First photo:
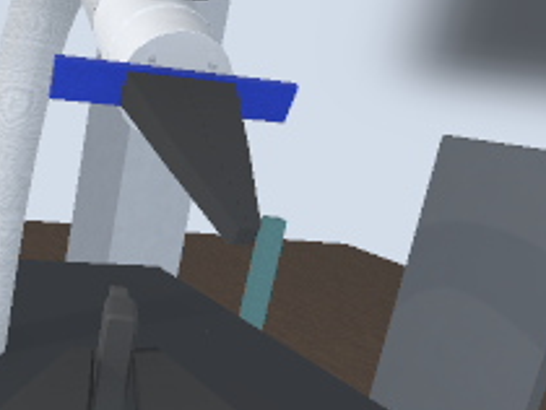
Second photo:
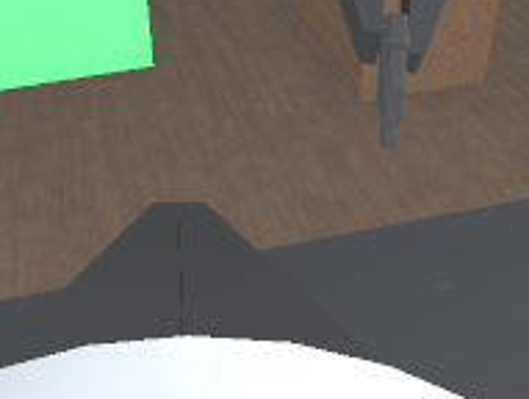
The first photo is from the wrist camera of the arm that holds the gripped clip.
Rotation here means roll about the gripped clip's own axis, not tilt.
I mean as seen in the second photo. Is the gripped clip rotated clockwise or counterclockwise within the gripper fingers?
Counterclockwise
